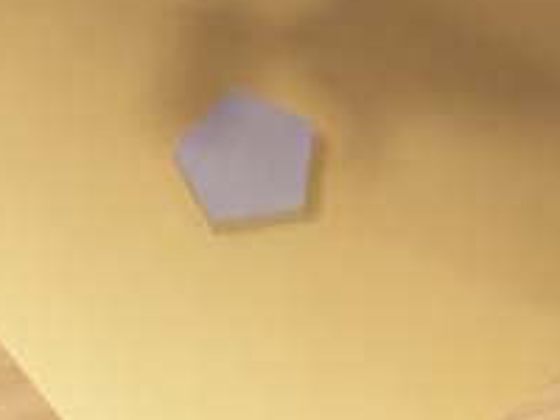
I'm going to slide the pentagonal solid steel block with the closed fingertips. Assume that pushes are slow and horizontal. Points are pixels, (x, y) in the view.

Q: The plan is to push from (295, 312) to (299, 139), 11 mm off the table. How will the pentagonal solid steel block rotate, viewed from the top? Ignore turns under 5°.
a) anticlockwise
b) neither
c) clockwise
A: a
